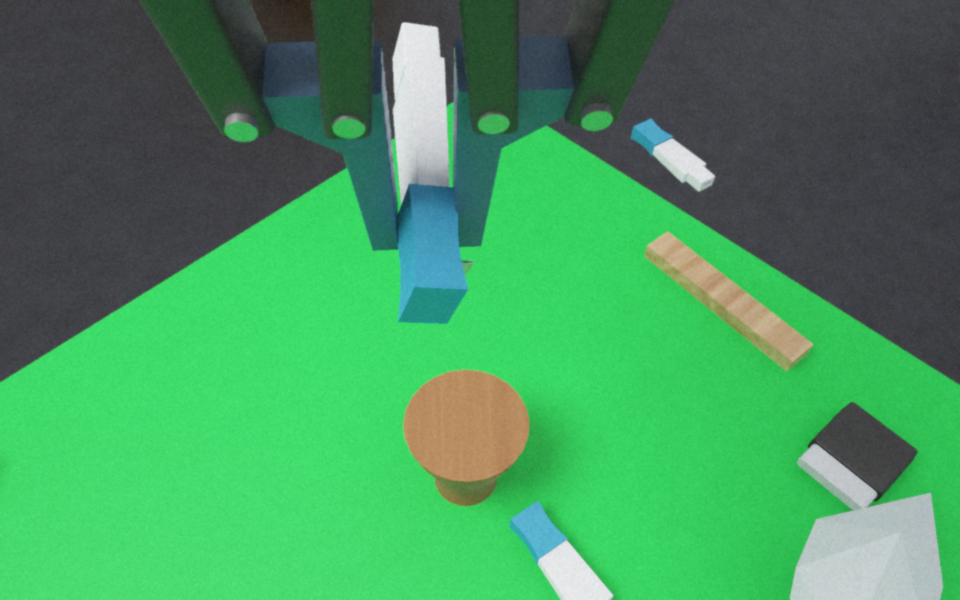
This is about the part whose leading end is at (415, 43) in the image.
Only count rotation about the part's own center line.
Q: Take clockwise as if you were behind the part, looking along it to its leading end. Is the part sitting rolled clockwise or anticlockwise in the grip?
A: clockwise
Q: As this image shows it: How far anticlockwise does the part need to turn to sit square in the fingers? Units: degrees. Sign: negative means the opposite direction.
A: 14
